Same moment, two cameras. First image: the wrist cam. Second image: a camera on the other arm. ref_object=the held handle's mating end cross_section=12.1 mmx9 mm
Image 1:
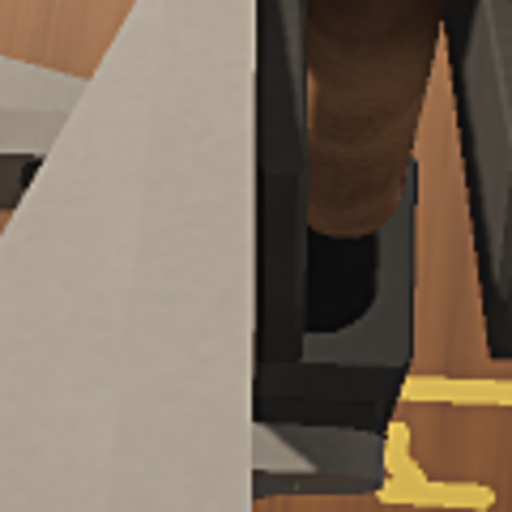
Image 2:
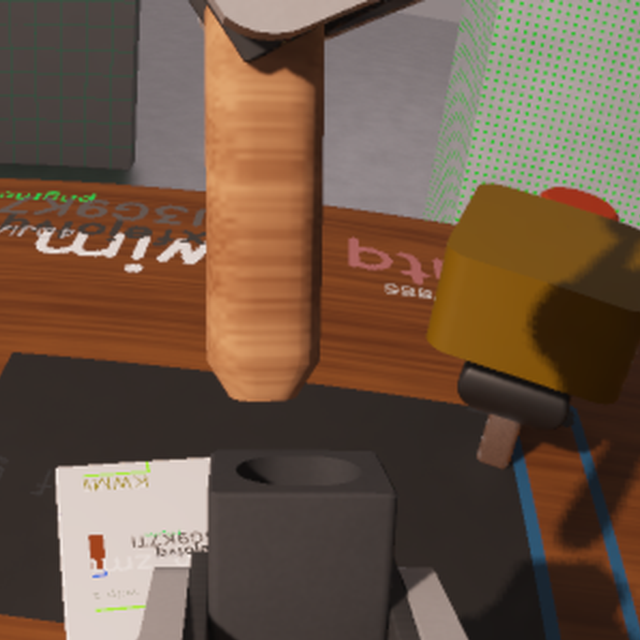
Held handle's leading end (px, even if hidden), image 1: [341, 181]
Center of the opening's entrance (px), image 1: [318, 255]
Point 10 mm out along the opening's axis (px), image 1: [322, 218]
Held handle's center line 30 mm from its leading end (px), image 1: [361, 32]
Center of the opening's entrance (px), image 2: [298, 469]
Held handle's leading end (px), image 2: [263, 395]
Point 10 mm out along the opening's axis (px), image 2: [300, 379]
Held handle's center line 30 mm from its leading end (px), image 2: [264, 114]
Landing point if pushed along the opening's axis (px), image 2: [262, 466]
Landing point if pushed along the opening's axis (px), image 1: [336, 212]

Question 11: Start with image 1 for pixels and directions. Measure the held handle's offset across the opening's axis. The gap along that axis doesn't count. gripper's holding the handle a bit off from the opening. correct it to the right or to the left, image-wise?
to the left

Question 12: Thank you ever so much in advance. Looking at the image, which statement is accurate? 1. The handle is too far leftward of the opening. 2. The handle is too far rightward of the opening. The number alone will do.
2

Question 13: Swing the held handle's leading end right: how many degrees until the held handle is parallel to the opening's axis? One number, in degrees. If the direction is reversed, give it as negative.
0

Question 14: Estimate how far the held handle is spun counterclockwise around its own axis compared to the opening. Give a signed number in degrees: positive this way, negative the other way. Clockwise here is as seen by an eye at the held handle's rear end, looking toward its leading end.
8

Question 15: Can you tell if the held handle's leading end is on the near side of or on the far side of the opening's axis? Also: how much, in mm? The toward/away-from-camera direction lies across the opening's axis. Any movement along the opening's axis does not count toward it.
Far side, 4.0 mm
